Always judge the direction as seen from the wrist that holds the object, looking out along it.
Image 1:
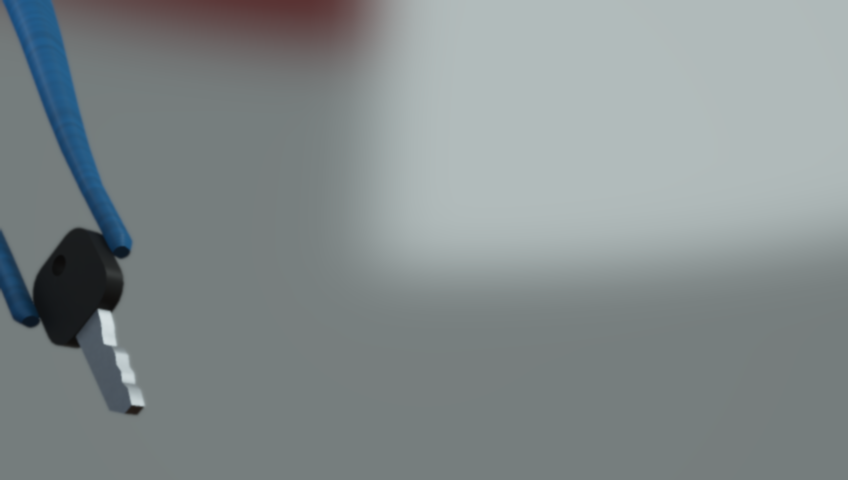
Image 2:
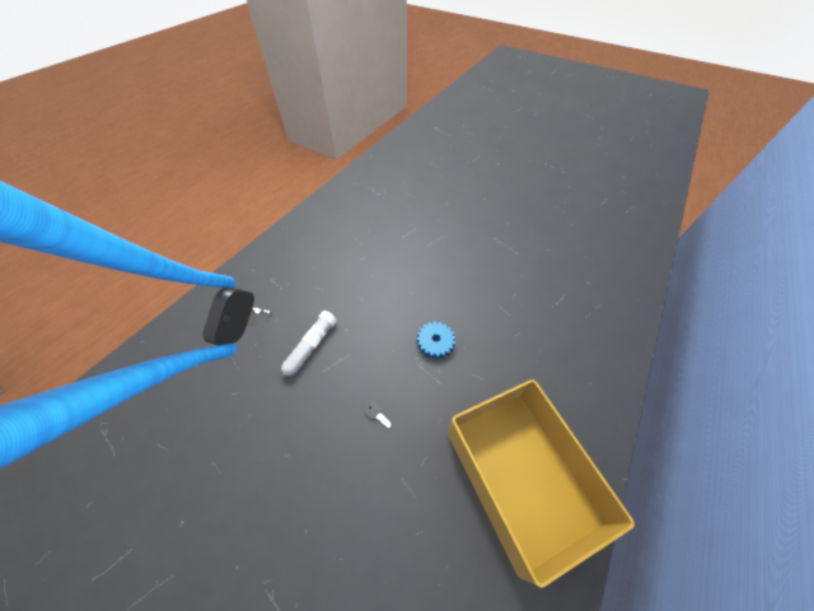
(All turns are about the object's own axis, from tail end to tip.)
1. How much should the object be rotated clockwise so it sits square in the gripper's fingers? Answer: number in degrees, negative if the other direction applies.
-19.4
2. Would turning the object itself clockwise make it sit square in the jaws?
no
